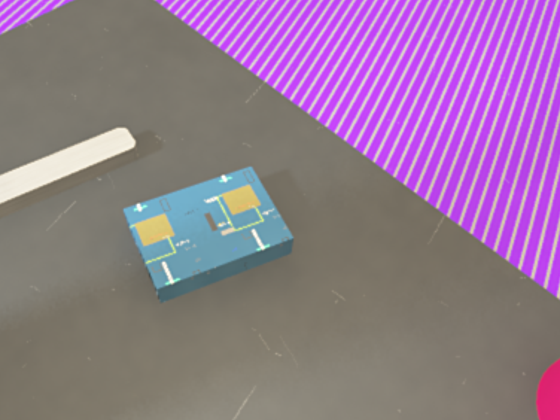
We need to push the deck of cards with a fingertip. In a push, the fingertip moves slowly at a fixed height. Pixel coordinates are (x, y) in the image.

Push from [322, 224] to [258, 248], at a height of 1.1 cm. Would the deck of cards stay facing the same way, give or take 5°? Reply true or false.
false
